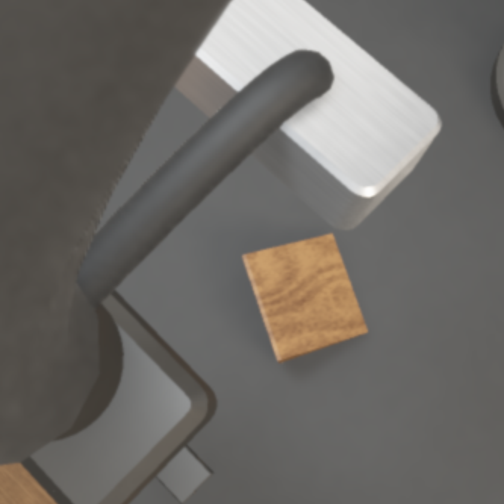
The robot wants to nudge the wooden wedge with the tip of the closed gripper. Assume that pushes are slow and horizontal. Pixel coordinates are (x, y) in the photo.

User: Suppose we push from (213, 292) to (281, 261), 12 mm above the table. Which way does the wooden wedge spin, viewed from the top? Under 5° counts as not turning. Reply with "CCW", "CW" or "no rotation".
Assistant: CW
